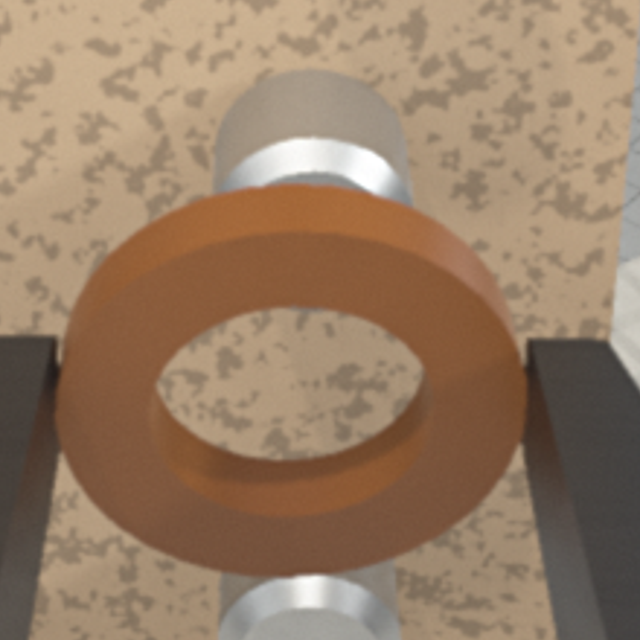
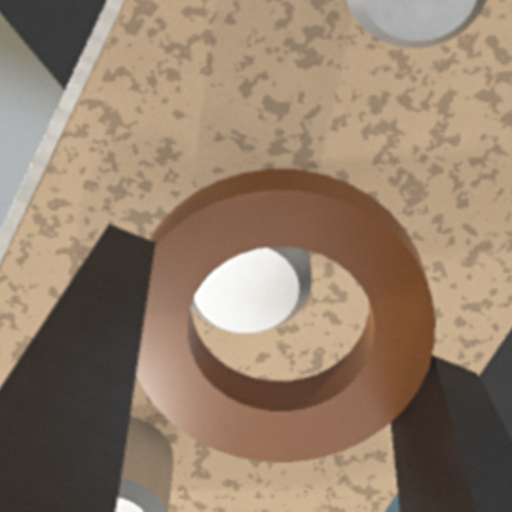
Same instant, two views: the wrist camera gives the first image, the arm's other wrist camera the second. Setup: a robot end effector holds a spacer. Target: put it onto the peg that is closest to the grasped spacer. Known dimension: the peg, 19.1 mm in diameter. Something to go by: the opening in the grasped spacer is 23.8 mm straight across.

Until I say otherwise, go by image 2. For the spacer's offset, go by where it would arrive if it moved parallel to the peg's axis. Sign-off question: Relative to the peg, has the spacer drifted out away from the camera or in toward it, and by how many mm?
In toward the camera, 4.6 mm

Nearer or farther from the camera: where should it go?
farther

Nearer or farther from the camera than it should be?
nearer

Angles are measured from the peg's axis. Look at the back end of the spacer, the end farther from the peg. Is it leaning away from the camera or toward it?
Toward it

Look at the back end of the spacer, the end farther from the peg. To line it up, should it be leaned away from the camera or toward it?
Away

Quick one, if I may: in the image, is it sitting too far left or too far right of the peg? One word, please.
right

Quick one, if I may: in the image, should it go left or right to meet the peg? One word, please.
left
